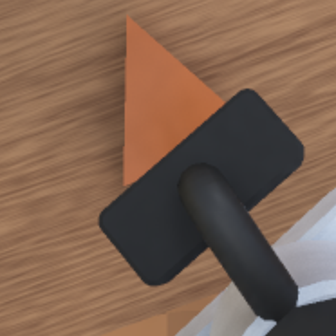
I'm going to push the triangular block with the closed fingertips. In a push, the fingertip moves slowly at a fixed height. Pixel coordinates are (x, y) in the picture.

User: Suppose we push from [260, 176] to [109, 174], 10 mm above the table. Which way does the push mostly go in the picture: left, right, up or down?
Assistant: left

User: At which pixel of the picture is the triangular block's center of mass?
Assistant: [168, 109]

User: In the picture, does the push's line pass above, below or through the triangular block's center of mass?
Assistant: Below it

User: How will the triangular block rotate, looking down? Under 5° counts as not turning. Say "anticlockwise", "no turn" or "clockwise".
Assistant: clockwise
